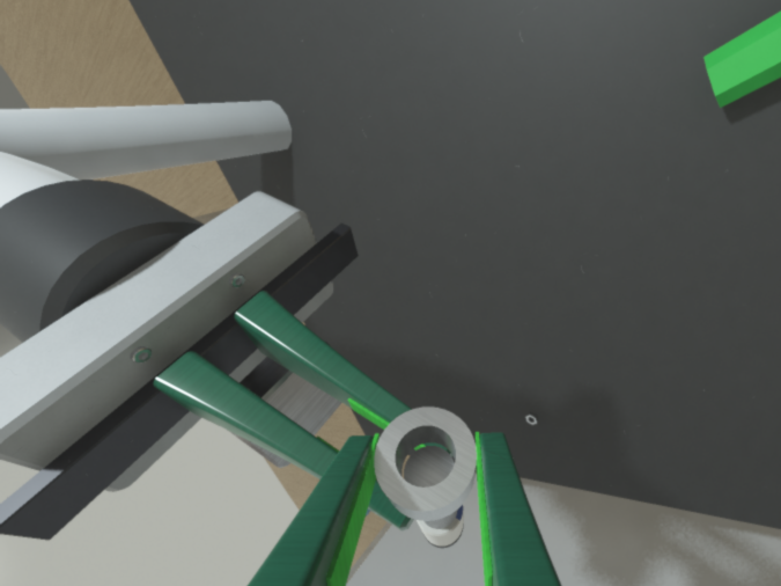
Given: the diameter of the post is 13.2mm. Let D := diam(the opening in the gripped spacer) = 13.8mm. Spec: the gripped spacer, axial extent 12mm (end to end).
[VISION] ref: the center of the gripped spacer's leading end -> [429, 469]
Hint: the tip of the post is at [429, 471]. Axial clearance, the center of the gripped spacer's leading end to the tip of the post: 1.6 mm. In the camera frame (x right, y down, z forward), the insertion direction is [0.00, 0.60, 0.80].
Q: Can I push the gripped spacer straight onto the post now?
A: Yes. It's lined up and straight, so guide it straight on.
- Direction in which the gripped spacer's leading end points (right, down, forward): [0.00, 0.60, 0.80]
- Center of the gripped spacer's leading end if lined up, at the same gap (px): [429, 469]
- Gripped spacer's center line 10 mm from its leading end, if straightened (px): [426, 457]
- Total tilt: 0 degrees
